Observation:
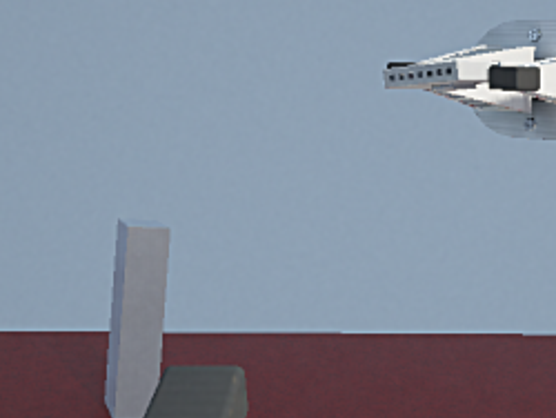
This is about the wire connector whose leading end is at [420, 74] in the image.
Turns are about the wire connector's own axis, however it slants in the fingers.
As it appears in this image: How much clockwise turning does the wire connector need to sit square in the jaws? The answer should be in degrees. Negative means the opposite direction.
8
